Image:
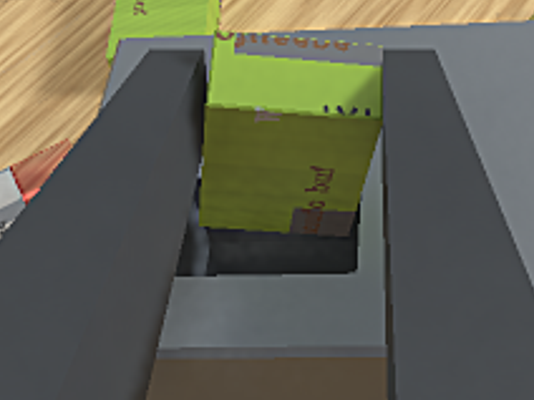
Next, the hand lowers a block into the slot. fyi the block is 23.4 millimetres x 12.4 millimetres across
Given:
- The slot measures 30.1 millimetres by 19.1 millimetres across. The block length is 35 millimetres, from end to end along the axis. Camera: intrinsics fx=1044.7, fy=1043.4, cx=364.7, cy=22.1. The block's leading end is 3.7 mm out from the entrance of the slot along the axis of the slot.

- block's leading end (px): (275, 197)
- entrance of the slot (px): (267, 223)
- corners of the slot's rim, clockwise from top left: (185, 177), (362, 172), (356, 273), (165, 277)
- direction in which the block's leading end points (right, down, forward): [-0.15, 0.61, 0.78]
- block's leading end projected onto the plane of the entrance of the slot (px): (279, 210)
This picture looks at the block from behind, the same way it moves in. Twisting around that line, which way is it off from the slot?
Counterclockwise.
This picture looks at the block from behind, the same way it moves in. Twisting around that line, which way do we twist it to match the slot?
Clockwise.
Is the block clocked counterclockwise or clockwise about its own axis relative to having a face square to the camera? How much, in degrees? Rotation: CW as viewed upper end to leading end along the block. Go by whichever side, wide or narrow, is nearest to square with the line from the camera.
counterclockwise, 6°
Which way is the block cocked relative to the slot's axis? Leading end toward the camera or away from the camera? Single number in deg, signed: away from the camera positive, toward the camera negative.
11
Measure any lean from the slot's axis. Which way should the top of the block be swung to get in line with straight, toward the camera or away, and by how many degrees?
Away from the camera, 11°
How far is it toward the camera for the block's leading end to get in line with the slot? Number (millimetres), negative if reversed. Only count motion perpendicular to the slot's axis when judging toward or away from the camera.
2
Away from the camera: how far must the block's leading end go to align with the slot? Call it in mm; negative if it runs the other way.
-2
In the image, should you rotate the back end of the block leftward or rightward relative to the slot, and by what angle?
Leftward, 12°
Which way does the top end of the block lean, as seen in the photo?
Right
